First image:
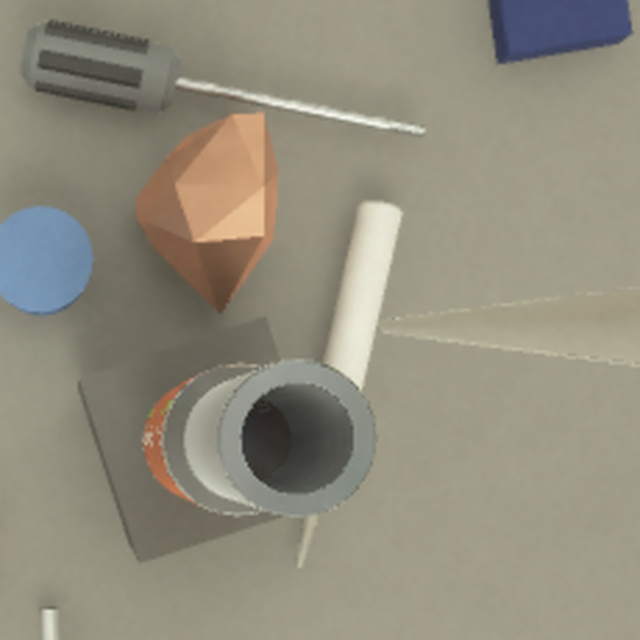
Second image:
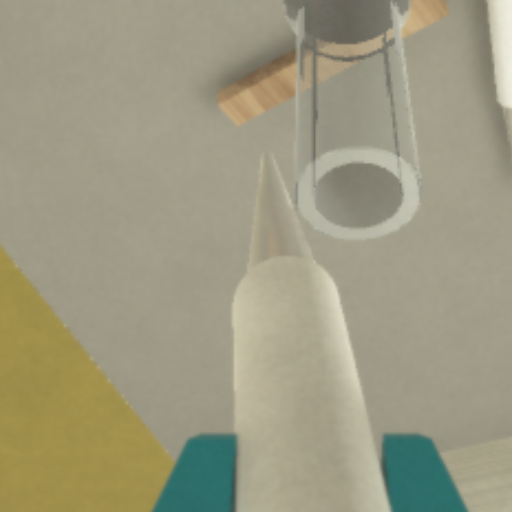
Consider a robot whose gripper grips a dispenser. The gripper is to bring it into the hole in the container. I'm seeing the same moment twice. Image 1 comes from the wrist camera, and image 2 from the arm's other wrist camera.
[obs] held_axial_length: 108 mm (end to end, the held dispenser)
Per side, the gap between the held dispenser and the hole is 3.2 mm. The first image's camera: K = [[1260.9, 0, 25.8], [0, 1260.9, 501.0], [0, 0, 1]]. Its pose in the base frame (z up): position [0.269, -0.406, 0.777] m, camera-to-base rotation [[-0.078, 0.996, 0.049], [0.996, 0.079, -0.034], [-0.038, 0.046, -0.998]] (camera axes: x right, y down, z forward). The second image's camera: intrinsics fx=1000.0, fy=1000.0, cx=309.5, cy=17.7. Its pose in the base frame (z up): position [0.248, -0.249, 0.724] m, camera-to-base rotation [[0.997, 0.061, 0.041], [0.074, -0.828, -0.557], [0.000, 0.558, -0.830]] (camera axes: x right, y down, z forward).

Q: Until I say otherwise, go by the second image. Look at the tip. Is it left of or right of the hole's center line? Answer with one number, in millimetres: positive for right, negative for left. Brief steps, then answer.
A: Tip at [267, 156], hole at [358, 196]
Gap along the axis ≈ 2.5 mm
Pushed straight in, it lands at [267, 146]
Its miss has a component of 90.2 px left
Scale that way ≈ 5.72 px/mm
Offset = 90.2 / 5.72 = 15.8 mm
Answer: -15.8
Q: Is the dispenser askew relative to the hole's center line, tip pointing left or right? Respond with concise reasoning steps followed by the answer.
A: Tip at [267, 156]
50 mm back along its center line: [284, 291]
If it were straight, that would be at [253, 419]
The difference has a component of 34.5 px right
At about 8.04 px/mm, that's 34.5 / 8.04 = 4.3 mm
Its back end leans asin(4.3 / 50) = 5° that way, so its tip points left
Answer: left
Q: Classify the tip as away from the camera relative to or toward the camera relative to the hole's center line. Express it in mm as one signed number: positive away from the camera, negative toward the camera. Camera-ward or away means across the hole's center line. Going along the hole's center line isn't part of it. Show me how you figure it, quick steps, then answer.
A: Tip at [267, 156], hole at [358, 196]
Gap along the axis ≈ 2.5 mm
Pushed straight in, it lands at [267, 146]
Its miss has a component of 50.0 px toward the camera
Scale that way ≈ 4.25 px/mm
Offset = 50.0 / 4.25 = 11.8 mm
Answer: -11.8
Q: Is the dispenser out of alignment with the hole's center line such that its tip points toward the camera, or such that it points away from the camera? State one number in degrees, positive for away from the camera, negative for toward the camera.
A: 23
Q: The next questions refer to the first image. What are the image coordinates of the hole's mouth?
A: [297, 438]
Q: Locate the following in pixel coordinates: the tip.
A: [385, 326]
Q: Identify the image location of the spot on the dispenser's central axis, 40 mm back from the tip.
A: [606, 326]
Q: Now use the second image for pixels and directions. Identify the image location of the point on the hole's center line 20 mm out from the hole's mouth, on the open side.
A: [363, 283]
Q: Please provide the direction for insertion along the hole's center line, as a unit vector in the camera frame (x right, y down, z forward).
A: [0.00, -0.56, 0.83]
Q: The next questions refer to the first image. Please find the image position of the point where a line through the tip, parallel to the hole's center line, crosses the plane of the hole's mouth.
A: [381, 328]
